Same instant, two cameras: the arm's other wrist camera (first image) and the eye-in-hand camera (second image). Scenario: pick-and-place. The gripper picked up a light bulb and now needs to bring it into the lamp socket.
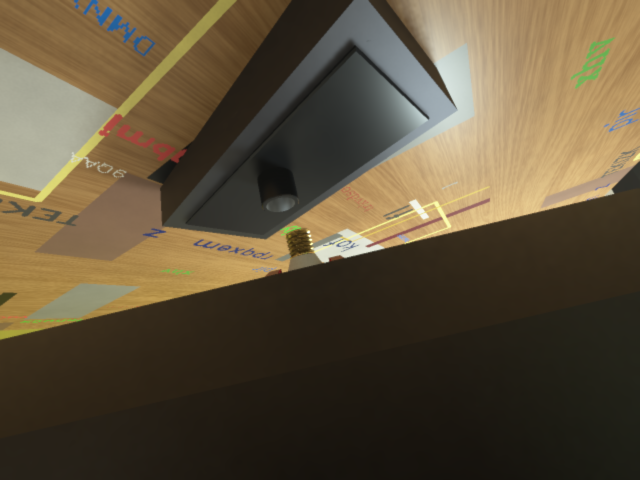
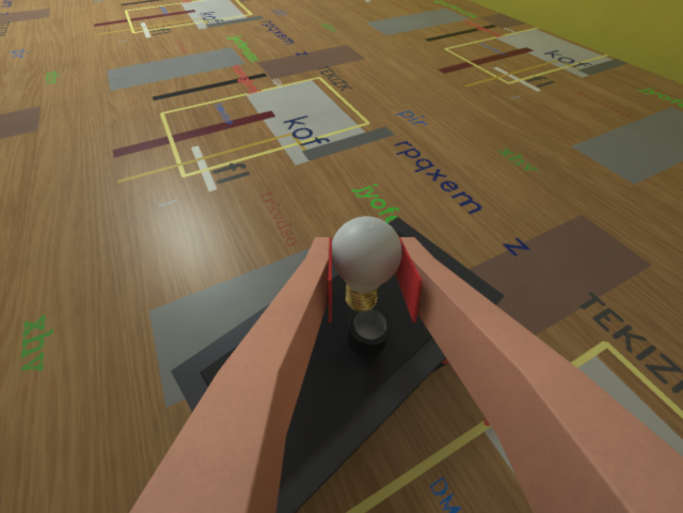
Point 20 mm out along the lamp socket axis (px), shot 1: (288, 244)
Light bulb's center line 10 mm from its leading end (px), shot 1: (302, 253)
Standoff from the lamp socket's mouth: 14.1 mm
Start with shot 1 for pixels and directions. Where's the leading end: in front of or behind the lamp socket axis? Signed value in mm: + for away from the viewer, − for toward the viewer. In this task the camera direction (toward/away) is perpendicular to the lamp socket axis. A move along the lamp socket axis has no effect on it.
2.9
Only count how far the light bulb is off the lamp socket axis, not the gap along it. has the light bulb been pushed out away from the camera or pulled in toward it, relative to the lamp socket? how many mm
pushed out away from the camera, 2.9 mm
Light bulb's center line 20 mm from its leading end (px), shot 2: (364, 264)
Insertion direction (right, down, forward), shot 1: [-0.21, -0.92, 0.33]
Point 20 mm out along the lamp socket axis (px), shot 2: (375, 299)
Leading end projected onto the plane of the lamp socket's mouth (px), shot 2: (358, 316)
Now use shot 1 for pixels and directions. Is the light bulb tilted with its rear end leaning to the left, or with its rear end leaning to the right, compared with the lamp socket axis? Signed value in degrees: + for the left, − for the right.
-1.0
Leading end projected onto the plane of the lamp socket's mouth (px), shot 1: (291, 205)
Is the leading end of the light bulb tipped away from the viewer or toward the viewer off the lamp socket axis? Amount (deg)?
6.6° toward
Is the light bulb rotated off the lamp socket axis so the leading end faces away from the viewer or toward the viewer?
Toward
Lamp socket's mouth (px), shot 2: (370, 323)
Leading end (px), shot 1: (297, 232)
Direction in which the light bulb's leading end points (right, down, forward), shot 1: [-0.23, -0.95, 0.21]
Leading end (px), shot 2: (361, 299)
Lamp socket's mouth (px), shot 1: (280, 205)
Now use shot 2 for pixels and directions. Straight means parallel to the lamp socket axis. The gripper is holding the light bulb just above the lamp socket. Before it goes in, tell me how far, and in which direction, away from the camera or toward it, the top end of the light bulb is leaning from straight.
6.4 degrees, away from the camera
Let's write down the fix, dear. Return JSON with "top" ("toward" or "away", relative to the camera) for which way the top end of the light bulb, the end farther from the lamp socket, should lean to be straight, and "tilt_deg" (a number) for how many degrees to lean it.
{"top": "toward", "tilt_deg": 6.4}
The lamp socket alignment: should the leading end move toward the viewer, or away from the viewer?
Toward
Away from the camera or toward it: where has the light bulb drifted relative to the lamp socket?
Away from it
